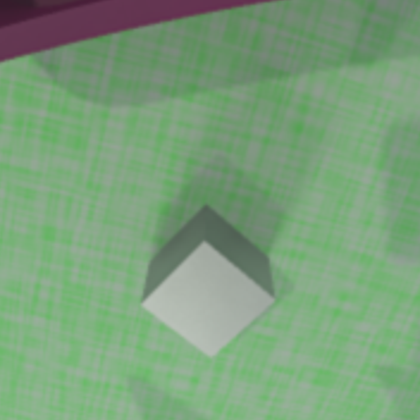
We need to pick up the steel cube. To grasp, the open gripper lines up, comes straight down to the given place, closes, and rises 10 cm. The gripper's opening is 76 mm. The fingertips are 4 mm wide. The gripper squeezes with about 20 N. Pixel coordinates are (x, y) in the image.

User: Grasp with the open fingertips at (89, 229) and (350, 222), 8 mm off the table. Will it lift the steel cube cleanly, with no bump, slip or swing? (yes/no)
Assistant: no
